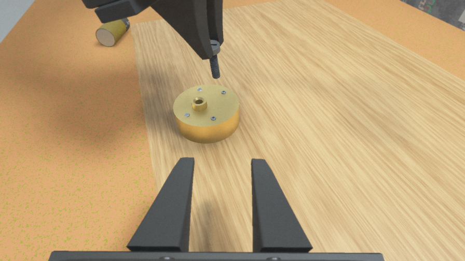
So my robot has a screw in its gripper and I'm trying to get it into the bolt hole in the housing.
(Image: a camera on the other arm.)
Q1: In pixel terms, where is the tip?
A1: (216, 76)
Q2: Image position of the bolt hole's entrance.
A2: (198, 100)
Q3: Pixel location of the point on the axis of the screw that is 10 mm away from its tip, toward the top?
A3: (214, 65)
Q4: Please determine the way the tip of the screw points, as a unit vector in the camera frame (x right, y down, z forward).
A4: [0.08, 0.58, 0.81]
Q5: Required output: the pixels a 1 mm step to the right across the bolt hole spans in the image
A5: 1.2
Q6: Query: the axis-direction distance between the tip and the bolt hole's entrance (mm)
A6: 28.0
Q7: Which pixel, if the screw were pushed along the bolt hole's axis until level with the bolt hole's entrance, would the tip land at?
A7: (218, 105)
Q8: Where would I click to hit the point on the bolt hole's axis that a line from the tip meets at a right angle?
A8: (194, 71)
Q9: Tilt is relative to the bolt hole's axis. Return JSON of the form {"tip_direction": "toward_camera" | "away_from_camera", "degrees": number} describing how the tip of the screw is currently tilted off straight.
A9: {"tip_direction": "away_from_camera", "degrees": 8}
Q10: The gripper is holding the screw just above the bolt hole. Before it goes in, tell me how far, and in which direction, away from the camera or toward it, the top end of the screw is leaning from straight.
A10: 8 degrees, toward the camera
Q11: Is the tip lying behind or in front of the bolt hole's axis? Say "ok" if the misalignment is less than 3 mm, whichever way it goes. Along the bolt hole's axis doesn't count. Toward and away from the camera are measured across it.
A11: in front
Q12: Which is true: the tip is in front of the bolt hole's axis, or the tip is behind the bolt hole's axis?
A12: in front
